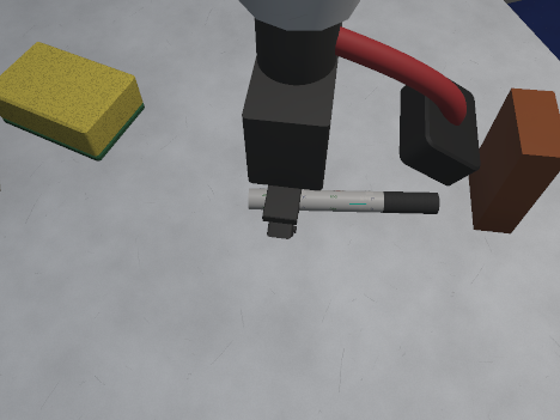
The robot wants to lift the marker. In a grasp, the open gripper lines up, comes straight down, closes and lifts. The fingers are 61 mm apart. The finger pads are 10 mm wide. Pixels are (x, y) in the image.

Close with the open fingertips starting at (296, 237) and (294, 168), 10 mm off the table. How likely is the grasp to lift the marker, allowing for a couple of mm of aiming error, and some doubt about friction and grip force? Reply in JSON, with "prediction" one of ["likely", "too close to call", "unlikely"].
{"prediction": "too close to call"}
